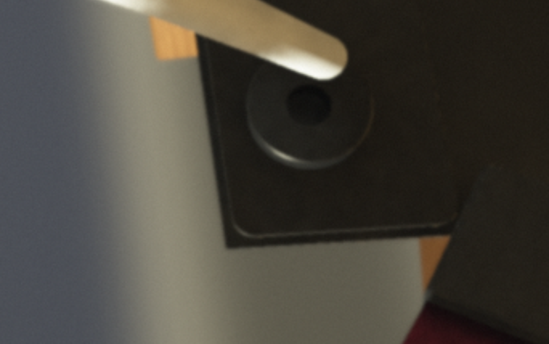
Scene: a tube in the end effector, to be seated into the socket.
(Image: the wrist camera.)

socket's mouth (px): [308, 104]
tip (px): [323, 56]
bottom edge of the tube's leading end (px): [326, 78]
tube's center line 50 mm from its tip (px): [223, 13]
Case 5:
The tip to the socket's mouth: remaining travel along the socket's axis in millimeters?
Can't tell exactly when looking along the axis: about 18 to 41 mm. A side view would settle it.
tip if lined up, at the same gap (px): [315, 84]
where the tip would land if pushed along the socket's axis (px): [316, 80]
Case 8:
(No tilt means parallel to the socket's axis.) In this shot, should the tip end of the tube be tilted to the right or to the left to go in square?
It should be tilted to the left.
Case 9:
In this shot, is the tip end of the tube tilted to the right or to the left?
It's tilted to the right.
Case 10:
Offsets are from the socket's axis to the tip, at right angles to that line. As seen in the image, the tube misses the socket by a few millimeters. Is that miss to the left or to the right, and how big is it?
To the right, 1.7 mm
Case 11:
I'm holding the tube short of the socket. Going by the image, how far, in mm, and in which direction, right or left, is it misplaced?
1.7 mm, right
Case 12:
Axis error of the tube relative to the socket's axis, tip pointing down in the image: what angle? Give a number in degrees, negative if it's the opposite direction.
-2
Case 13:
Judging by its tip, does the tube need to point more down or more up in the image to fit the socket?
down
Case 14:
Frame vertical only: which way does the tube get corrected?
Toward the bottom
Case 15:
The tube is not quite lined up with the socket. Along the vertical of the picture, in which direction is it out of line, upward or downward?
Upward
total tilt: 17°
